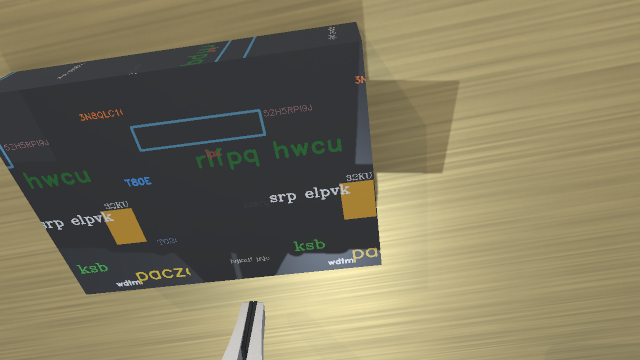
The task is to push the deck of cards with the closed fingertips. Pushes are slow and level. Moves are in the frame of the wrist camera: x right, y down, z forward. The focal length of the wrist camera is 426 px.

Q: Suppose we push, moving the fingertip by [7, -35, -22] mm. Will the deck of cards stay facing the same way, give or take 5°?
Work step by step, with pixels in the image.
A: The push goes from [254, 307] to [267, 205].
In the image, it goes mostly up.
The center of mass is at [206, 173]. Projected to the push's height, it's at [204, 177].
The push's line passes right of the center of mass.
Pushing up, right of the center of mass, turns it counterclockwise.
Answer: No
